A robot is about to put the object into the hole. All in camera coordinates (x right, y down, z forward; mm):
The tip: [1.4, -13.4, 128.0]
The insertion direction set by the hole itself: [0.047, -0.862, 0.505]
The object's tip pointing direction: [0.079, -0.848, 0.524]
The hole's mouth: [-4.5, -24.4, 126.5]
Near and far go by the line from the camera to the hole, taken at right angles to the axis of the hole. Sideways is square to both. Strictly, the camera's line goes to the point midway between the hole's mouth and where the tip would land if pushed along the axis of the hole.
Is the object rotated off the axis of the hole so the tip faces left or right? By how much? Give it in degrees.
2 deg right

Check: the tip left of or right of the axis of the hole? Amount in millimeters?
6.7 mm right

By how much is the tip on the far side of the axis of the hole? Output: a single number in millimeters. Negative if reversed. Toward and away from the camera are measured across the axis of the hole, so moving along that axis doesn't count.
6.4

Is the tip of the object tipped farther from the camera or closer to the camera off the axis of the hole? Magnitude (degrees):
1 deg farther
